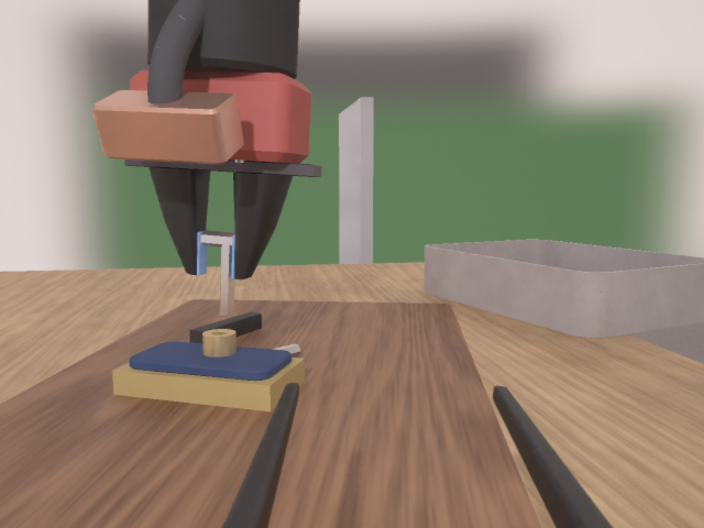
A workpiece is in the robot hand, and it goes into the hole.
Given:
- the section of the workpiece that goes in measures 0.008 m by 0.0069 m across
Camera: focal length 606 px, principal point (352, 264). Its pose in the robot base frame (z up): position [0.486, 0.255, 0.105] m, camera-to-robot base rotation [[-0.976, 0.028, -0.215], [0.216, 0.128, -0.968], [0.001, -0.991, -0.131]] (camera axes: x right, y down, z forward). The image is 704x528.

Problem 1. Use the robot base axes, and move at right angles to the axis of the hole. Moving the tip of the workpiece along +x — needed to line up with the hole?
yes
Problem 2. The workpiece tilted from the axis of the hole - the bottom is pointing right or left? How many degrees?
left, 3 degrees
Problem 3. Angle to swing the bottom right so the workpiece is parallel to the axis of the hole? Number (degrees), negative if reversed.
3
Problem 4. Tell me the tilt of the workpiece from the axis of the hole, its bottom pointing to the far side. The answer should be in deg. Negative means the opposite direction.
2
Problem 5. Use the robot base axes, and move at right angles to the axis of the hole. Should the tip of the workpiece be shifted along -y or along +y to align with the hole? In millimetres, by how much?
Unclear from this view: probably between 5 mm -y and 5 mm +y. A closer look or another angle would help.
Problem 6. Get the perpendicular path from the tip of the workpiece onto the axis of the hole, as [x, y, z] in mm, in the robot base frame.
[4.0, -0.7, 0.0]
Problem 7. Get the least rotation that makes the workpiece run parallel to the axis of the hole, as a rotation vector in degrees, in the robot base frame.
[2, 3, 0]
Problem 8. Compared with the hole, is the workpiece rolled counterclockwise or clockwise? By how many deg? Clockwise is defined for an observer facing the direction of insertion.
Unclear from this view: somewhere between 25 degrees clockwise and 9 degrees counterclockwise. A closer look or another angle would help.
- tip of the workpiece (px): (226, 315)
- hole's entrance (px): (219, 332)
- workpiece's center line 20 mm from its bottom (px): (227, 277)
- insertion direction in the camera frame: [0.00, 0.99, 0.13]
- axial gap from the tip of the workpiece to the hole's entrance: 9 mm
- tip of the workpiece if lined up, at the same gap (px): (218, 315)
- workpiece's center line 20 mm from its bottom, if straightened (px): (225, 277)
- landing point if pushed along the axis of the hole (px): (227, 332)
